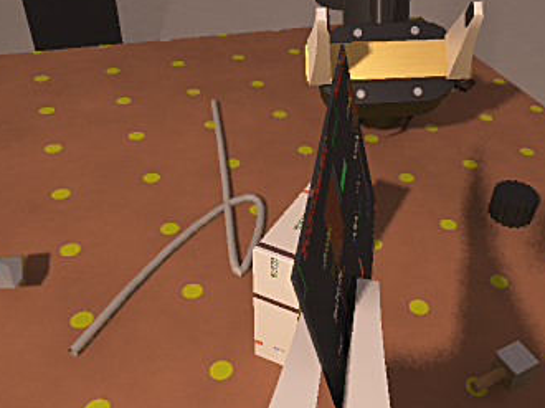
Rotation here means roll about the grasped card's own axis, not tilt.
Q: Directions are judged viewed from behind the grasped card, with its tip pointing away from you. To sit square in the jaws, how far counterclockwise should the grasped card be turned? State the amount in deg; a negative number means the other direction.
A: -17
